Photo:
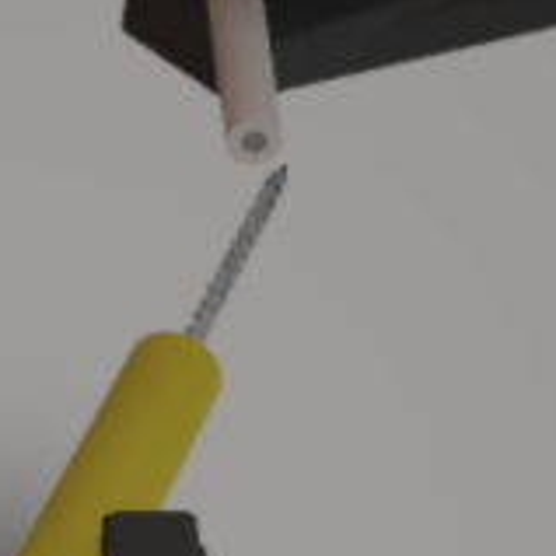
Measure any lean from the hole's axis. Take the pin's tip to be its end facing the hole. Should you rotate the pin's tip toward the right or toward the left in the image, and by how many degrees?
Toward the left, 20°

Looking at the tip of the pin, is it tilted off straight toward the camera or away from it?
Away

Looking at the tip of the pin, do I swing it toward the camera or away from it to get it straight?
Toward

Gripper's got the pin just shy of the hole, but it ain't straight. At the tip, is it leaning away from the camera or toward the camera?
Away

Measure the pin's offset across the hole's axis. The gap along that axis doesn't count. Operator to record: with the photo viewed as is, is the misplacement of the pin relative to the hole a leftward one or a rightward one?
Rightward

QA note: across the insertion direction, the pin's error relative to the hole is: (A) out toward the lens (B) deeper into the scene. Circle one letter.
B
